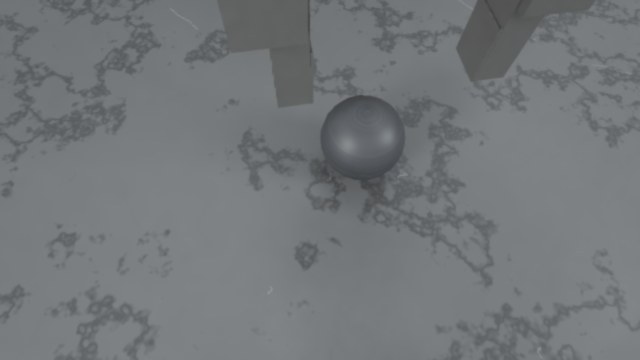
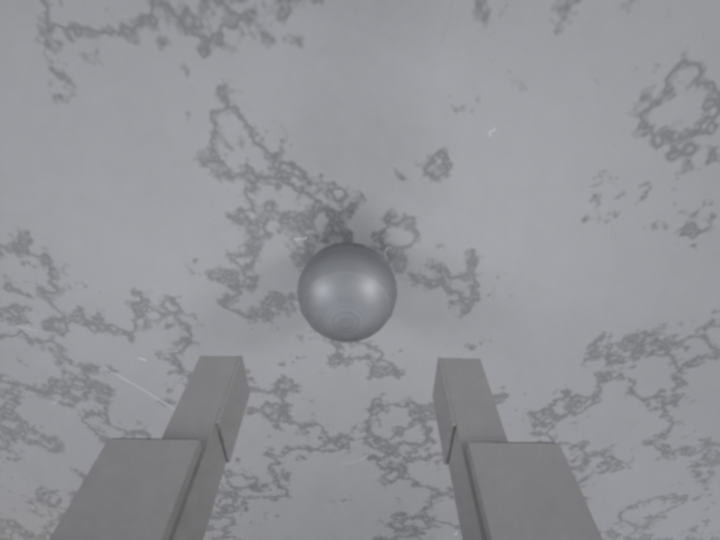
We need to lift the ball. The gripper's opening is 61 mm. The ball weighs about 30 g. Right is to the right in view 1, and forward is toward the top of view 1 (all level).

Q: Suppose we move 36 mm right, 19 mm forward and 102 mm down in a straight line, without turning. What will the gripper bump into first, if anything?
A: The ball
